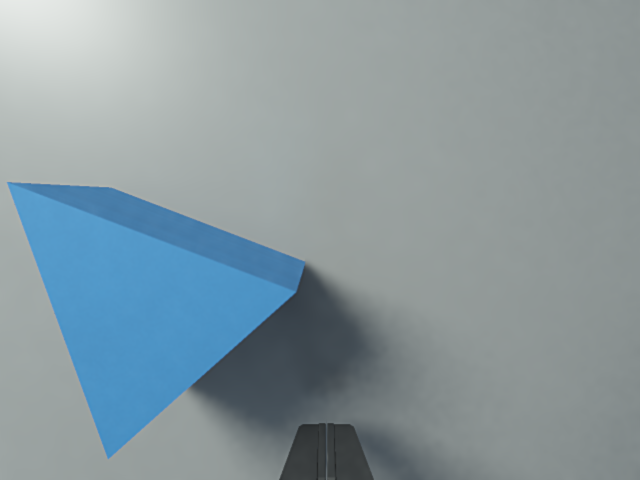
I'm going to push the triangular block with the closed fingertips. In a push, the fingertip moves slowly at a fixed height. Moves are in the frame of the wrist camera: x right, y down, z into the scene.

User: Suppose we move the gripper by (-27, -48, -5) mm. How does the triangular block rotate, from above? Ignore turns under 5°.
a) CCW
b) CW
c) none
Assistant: a
